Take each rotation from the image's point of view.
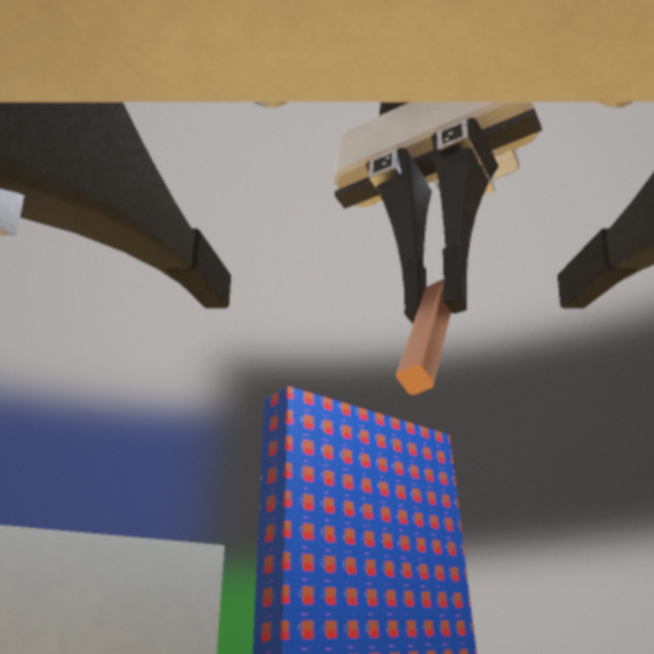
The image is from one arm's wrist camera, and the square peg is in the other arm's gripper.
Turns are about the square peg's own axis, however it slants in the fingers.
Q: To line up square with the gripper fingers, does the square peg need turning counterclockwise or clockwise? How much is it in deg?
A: 8.9° clockwise
